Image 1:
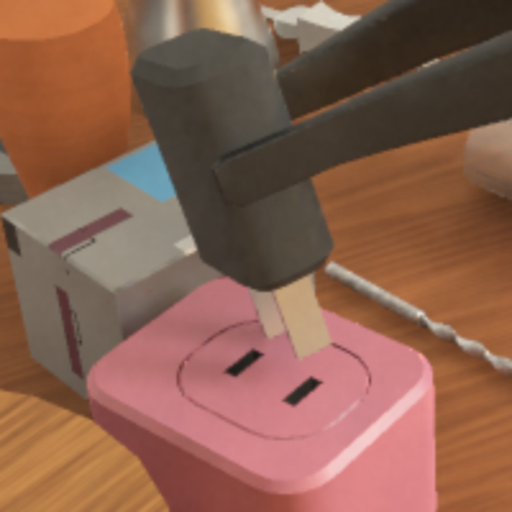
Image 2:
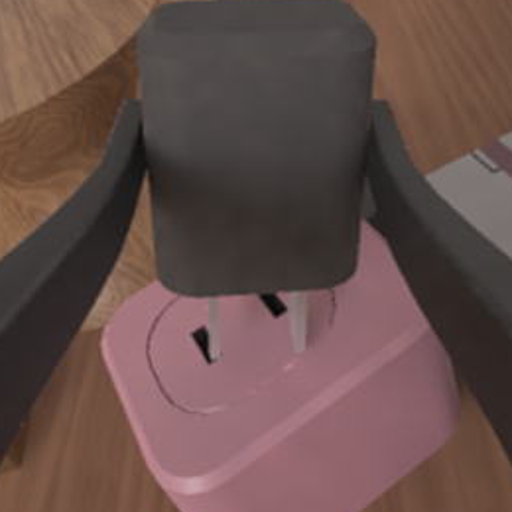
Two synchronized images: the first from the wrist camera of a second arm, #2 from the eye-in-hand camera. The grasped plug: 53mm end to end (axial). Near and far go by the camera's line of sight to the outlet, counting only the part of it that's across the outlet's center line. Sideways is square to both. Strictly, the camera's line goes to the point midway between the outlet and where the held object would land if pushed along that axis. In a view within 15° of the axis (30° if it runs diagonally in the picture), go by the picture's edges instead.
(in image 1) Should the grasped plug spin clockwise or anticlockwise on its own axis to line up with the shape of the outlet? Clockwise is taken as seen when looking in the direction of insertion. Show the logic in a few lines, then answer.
Across its tip, its midline runs from [282, 350] to [314, 333]
Matched to the outlet, that would run from [286, 351] to [310, 332]
So it's rolled about 22° clockwise
Final answer: anticlockwise
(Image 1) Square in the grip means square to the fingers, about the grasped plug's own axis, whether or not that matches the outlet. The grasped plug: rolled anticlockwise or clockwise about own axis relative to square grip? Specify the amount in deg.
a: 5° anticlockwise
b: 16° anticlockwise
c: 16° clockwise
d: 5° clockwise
a
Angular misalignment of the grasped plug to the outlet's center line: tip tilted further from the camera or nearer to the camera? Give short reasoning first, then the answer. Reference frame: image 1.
If it were straight, the grasped plug would be seen about 52° from end-on
It's seen about 66° from end-on
Its back end leans 66 - 52 = 14° further from the camera, so its tip points nearer to the camera
Final answer: nearer
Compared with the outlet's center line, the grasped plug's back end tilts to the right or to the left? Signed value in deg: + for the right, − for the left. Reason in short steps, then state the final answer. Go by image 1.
Tip at [298, 342]
50 mm back along its center line: [197, 65]
If it were straight, that would be at [275, 77]
The difference has a component of 77.1 px to the left
At about 6.6 px/mm, that's 77.1 / 6.6 = 11.7 mm
Its back end leans asin(11.7 / 50) = 14° that way, so its tip points to the right
Final answer: -14
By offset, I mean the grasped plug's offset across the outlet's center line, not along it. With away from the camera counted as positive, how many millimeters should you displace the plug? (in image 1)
-5.3 mm
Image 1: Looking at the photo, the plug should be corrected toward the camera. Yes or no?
Yes
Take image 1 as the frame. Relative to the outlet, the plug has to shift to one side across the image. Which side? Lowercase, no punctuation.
left
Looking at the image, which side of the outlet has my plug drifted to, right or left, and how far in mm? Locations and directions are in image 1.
Right, 4.7 mm
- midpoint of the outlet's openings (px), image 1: [273, 376]
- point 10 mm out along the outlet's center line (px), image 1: [268, 329]
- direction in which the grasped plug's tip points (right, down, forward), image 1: [0.31, 0.89, 0.35]
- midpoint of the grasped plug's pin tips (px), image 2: [255, 341]
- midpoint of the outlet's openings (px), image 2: [239, 322]
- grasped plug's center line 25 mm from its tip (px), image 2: [255, 207]
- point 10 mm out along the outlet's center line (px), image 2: [219, 283]
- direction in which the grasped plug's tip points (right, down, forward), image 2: [0.00, 0.90, 0.44]
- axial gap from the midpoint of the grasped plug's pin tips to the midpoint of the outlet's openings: 2.5 mm
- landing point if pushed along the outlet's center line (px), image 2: [260, 351]
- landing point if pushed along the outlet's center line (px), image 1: [299, 353]
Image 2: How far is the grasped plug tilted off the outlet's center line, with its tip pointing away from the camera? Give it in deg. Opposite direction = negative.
-2
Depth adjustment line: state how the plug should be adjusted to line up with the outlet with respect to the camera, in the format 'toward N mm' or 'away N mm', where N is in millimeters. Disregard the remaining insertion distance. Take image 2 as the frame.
away 7.1 mm
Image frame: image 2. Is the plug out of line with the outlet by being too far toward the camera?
Yes
